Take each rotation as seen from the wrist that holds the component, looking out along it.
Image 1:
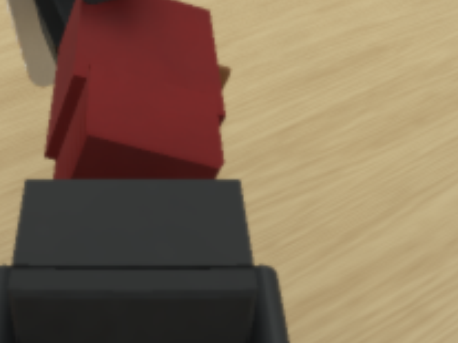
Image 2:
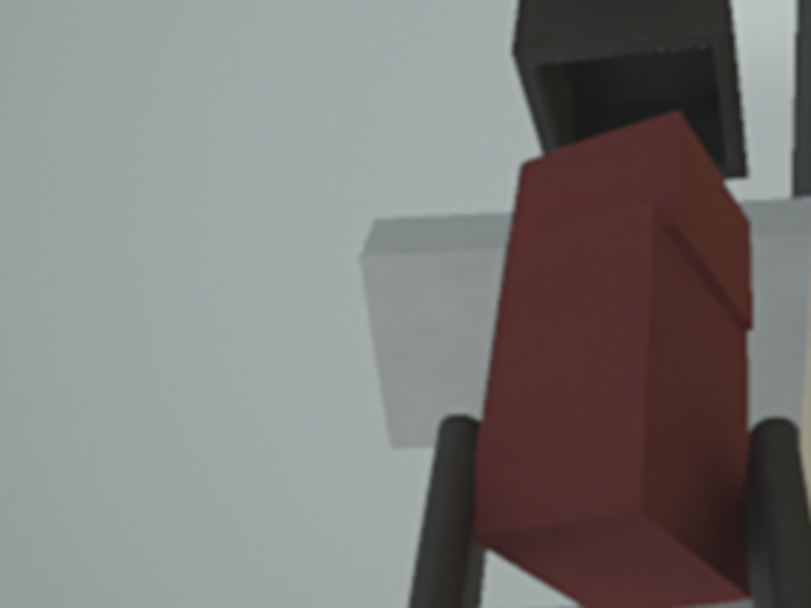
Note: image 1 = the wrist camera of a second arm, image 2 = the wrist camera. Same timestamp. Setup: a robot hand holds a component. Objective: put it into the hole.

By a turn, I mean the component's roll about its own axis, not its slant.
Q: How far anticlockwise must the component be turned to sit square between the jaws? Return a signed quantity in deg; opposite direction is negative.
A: -28
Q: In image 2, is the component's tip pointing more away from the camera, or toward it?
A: away
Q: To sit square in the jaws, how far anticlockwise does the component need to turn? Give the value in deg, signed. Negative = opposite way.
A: -28
